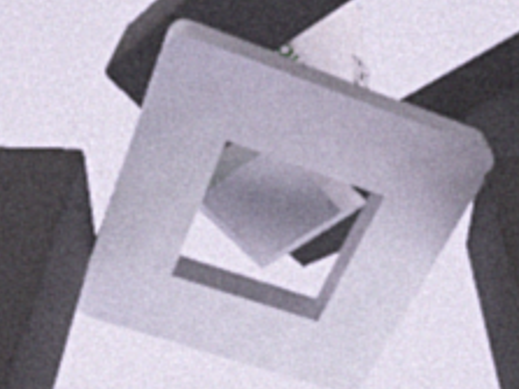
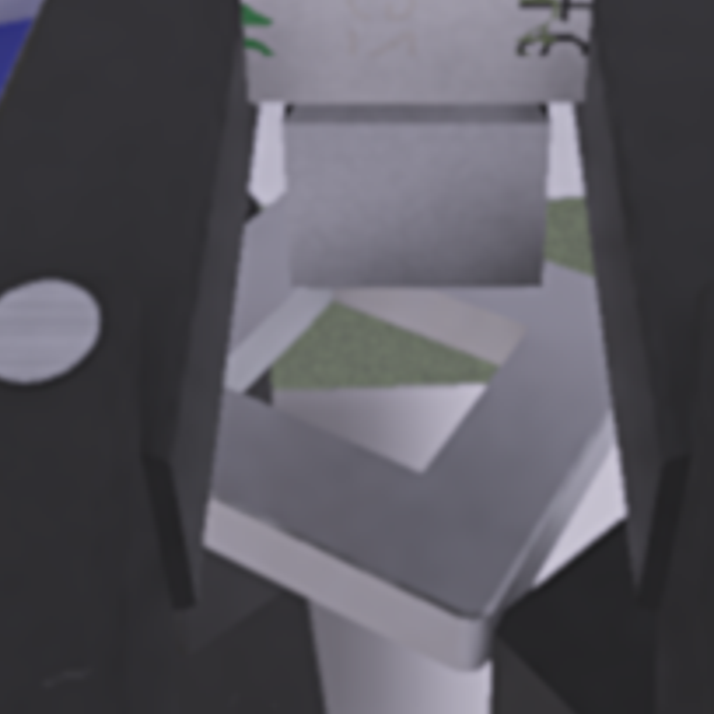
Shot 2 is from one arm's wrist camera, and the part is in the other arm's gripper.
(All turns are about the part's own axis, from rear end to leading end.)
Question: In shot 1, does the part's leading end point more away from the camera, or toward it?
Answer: away

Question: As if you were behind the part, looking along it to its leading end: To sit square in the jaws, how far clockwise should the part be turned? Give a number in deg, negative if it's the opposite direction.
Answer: -21

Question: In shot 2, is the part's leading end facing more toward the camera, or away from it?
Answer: toward
